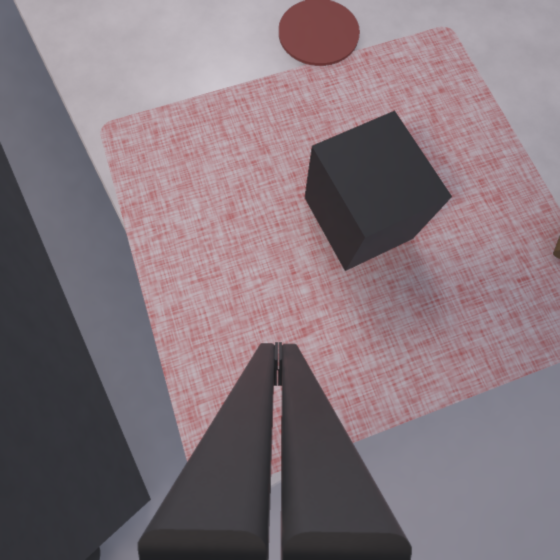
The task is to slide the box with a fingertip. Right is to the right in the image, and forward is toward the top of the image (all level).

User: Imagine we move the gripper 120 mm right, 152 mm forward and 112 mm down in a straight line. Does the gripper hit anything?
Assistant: Yes
